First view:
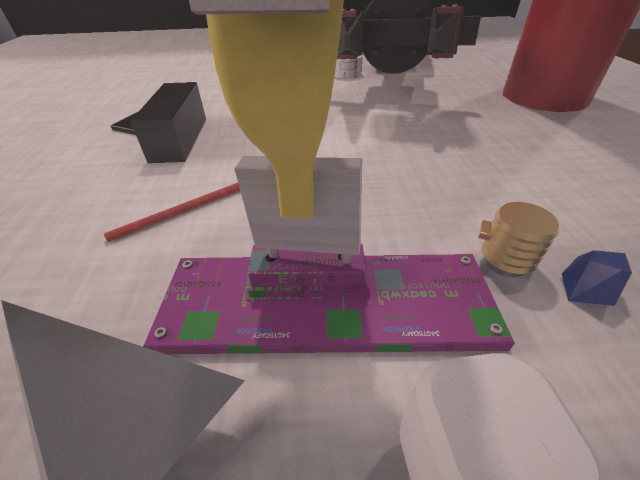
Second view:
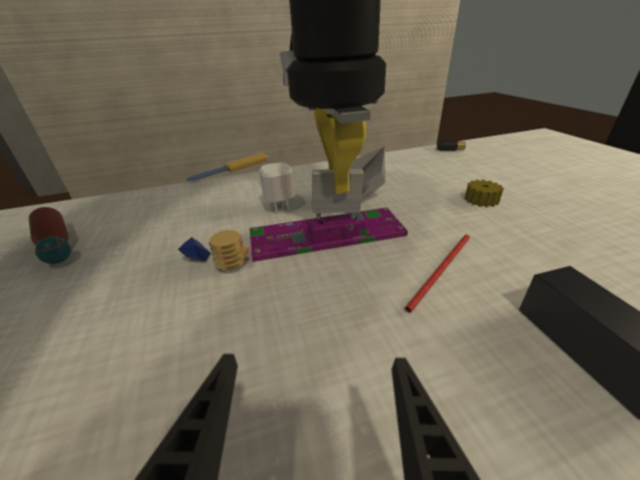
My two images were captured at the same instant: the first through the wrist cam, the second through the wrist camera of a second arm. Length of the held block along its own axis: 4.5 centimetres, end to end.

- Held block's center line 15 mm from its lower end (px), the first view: (306, 231)
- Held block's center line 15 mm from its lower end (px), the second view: (336, 203)
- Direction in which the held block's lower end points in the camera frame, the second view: [-0.01, 0.83, 0.56]
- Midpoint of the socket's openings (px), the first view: (307, 257)
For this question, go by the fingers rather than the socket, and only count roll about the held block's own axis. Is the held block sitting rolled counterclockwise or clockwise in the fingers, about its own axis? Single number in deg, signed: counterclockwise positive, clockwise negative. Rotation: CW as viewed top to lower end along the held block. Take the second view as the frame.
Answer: -10
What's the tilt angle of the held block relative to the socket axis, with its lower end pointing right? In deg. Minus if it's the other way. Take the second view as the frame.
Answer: -3
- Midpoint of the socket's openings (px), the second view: (337, 220)
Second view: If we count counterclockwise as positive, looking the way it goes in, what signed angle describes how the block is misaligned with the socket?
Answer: -10°
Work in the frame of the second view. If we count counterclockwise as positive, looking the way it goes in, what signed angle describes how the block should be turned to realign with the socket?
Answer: 10°
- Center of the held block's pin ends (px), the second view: (335, 218)
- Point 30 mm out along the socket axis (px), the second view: (337, 189)
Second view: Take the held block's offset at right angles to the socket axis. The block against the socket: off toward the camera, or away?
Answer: away
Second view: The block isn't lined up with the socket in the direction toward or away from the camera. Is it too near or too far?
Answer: Too far
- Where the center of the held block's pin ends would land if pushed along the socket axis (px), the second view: (335, 219)
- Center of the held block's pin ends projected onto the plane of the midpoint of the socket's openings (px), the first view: (309, 260)
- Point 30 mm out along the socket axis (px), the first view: (303, 200)
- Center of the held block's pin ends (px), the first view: (309, 258)
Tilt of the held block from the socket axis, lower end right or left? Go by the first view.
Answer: Right
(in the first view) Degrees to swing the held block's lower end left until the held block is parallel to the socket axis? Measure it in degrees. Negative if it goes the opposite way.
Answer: +3
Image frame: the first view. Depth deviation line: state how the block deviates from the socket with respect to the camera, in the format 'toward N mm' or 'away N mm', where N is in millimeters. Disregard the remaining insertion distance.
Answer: toward 2.0 mm
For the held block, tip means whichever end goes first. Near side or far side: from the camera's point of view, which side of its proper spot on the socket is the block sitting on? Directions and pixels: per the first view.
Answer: Near side
